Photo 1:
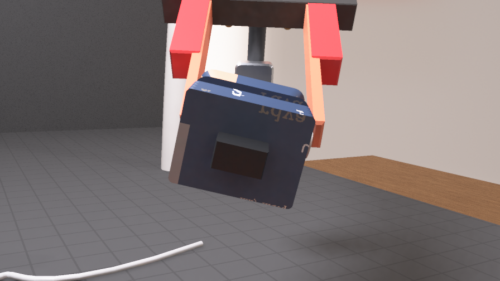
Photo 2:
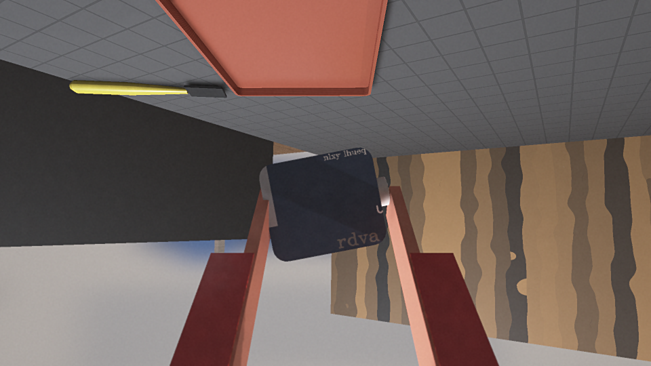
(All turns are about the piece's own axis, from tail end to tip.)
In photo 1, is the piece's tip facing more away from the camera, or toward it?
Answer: toward
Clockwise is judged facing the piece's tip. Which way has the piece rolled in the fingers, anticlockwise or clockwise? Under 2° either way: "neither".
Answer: clockwise
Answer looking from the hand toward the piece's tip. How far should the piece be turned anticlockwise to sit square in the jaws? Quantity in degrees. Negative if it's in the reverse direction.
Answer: -11
